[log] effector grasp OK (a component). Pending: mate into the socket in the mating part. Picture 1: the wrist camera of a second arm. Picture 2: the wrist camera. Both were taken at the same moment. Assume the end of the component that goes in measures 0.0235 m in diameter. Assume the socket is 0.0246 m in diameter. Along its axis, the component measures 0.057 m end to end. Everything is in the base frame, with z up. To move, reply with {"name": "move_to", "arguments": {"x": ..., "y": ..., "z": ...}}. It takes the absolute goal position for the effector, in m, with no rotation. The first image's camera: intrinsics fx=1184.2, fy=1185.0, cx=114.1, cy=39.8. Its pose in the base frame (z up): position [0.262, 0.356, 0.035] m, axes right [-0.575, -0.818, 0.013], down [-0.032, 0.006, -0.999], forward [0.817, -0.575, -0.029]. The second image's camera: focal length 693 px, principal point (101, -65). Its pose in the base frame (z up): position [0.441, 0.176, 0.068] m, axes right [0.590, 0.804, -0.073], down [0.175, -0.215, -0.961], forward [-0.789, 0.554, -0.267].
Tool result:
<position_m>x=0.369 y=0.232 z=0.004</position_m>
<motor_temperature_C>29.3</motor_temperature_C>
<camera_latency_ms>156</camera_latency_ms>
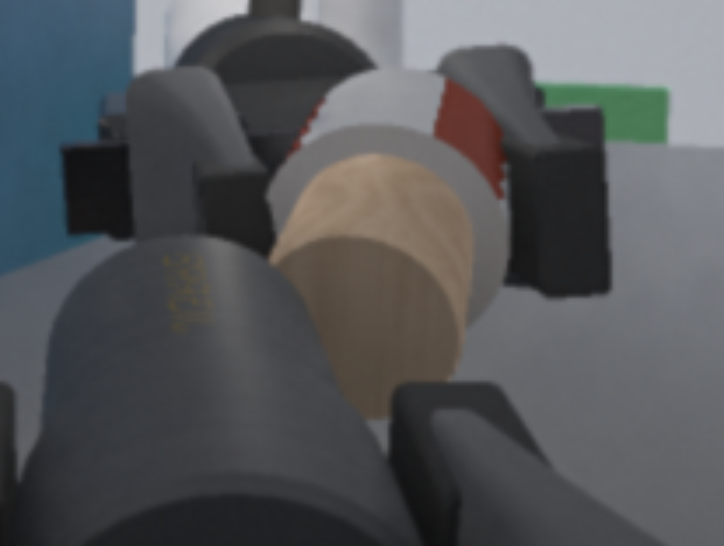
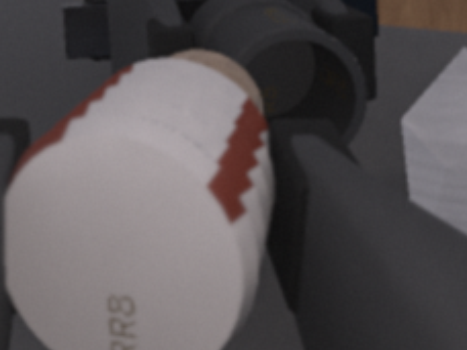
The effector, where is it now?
x=0.369 y=0.232 z=0.004
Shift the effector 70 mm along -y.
{"name": "move_to", "arguments": {"x": 0.369, "y": 0.162, "z": 0.004}}
